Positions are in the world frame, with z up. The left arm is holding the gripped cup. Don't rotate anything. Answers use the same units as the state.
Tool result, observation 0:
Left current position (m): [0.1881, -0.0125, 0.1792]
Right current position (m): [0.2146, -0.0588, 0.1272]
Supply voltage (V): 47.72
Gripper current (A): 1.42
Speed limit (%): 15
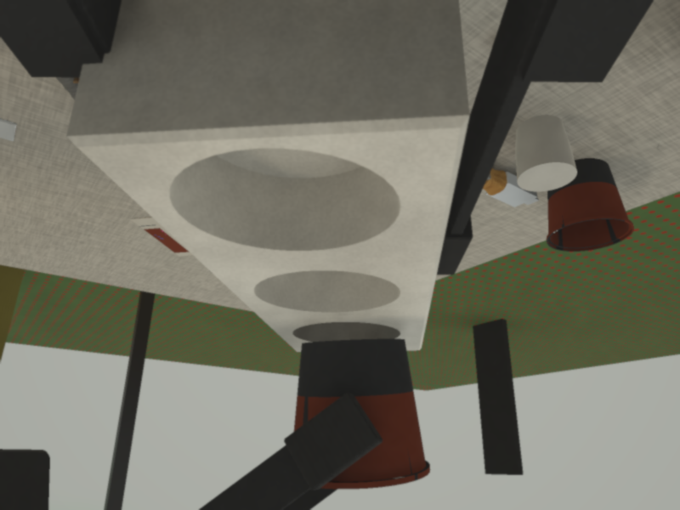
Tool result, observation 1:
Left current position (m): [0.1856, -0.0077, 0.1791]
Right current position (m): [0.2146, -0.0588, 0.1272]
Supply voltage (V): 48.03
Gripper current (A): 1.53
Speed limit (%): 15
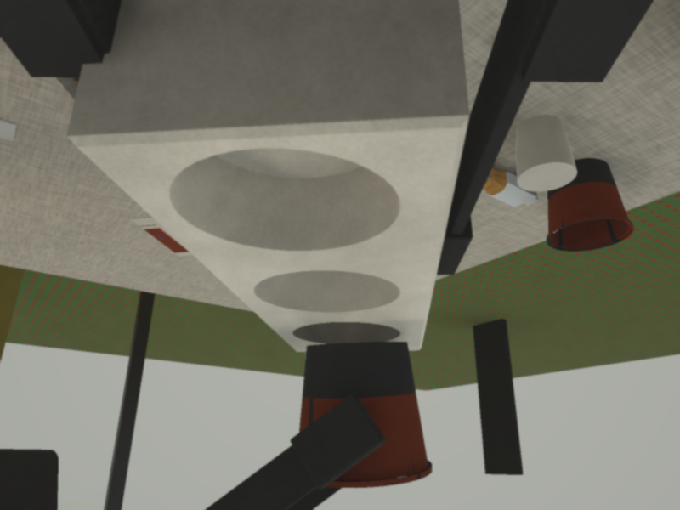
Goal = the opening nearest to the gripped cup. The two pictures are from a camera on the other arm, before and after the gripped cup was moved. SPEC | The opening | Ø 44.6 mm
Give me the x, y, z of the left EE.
[0.1856, -0.0077, 0.1791]

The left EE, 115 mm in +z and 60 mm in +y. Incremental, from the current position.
[0.0000, 0.0600, 0.1150]

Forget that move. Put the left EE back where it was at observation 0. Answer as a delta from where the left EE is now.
[0.0025, -0.0048, 0.0001]
